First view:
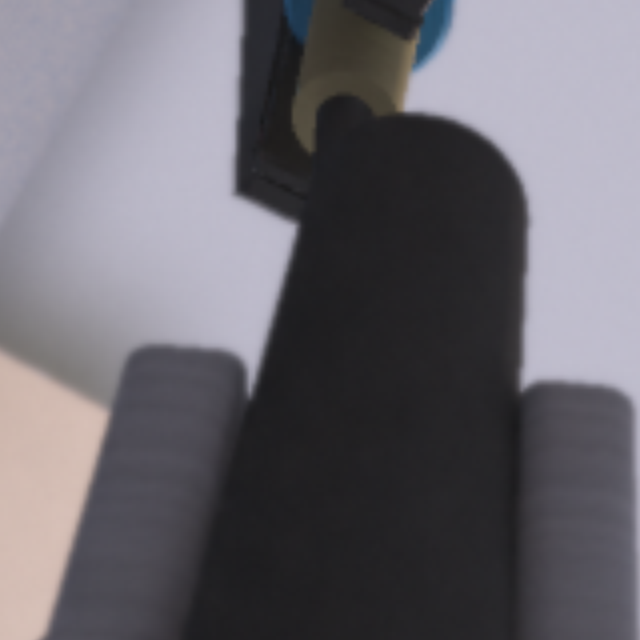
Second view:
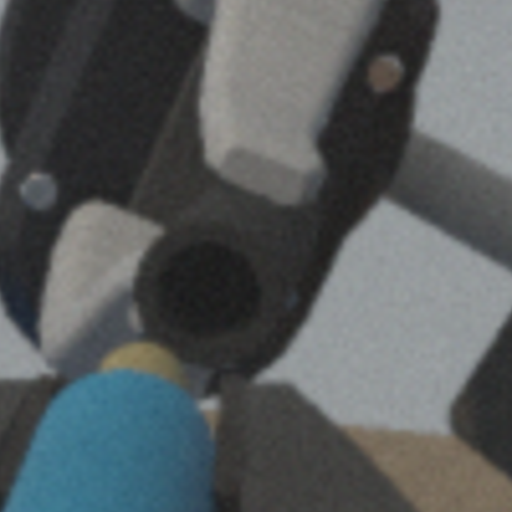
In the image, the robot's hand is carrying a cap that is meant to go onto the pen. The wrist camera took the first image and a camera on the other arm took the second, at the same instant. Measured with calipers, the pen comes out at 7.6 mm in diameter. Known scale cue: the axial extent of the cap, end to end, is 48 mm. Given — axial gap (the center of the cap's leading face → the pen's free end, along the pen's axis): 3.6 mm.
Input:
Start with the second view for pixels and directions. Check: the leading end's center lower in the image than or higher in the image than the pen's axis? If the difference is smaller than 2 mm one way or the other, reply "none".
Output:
Higher

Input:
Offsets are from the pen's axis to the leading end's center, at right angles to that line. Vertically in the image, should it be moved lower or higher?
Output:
Lower

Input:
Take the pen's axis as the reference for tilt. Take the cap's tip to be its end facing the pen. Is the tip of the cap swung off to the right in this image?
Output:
No.

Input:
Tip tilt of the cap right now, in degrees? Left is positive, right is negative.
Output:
+6°

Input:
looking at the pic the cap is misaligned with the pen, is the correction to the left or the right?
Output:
to the left

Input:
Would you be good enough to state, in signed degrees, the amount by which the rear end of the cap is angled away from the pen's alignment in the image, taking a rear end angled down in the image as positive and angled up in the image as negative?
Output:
+3°

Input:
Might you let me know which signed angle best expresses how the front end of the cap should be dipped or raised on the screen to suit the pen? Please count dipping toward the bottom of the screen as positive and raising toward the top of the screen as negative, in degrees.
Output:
+3°
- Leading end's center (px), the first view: [418, 214]
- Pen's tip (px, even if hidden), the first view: [328, 208]
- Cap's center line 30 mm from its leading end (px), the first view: [368, 526]
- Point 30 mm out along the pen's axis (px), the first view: [256, 560]
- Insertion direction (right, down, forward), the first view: [0.00, -0.66, 0.75]
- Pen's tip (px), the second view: [149, 351]
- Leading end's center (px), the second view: [208, 294]
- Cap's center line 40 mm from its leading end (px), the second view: [256, 227]
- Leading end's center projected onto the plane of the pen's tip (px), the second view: [206, 304]
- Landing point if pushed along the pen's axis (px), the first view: [422, 180]

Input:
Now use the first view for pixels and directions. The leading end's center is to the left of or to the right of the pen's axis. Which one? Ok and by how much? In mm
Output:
Right, 5 mm

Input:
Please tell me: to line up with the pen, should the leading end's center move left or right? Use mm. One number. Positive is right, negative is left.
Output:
-5
